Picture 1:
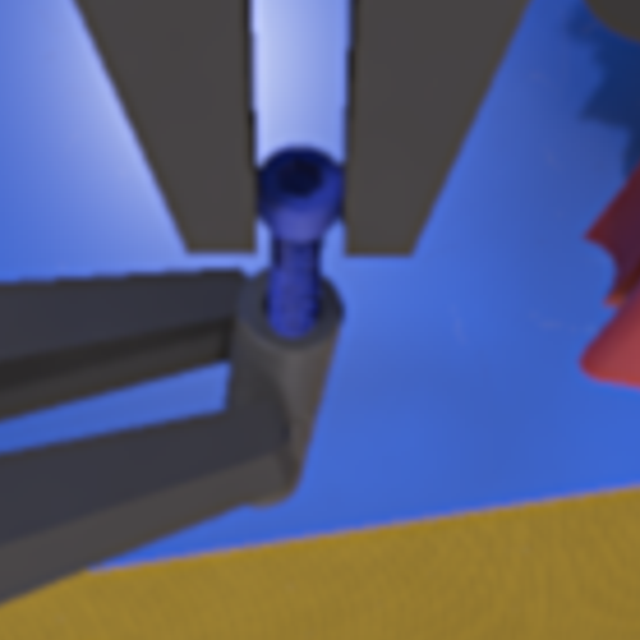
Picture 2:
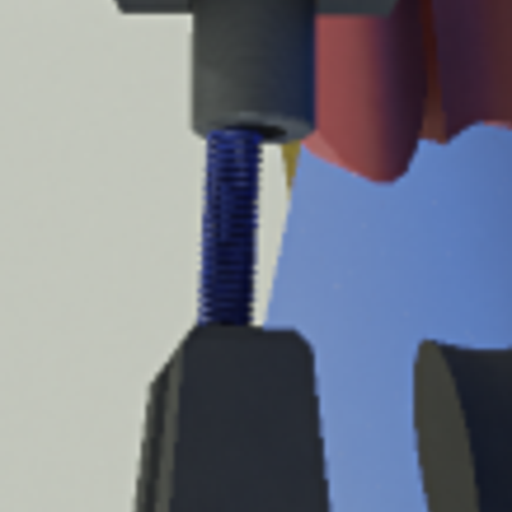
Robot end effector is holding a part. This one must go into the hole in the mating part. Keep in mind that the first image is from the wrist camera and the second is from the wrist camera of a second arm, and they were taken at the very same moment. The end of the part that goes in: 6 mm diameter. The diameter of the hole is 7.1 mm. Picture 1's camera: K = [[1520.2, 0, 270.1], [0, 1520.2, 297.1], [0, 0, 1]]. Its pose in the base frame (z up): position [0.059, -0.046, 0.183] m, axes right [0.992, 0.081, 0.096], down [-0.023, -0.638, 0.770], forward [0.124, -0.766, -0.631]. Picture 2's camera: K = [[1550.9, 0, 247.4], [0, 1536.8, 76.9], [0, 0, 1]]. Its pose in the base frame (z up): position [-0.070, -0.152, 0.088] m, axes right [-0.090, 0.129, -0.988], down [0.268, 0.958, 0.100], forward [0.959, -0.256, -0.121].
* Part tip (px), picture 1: (292, 316)
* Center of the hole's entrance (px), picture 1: (291, 305)
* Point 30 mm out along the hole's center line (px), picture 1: (322, 156)
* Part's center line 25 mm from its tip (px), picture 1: (299, 203)
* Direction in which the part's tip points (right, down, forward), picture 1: [-0.01, 0.49, 0.87]
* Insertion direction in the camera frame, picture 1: [-0.09, 0.52, 0.85]
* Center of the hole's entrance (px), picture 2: (252, 132)
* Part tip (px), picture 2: (234, 136)
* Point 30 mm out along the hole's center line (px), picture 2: (248, 429)
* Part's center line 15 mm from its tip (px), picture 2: (227, 279)
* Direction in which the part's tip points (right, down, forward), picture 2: [0.04, -0.94, 0.35]
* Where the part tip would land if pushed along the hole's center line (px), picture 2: (234, 131)
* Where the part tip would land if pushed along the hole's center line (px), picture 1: (292, 319)

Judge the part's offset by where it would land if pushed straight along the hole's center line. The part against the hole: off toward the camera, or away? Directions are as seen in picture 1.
toward the camera

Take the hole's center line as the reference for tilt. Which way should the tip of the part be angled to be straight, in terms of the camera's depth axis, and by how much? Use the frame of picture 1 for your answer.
Toward the camera, 3°

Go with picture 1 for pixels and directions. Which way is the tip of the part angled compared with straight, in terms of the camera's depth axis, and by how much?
Away from the camera, 3°

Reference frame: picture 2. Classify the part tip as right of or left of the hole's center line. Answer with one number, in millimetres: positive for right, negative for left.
-2

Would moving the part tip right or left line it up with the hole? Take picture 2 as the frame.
Right

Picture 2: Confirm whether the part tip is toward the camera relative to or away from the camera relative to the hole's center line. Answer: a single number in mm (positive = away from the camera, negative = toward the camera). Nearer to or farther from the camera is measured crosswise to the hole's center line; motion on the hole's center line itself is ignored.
0
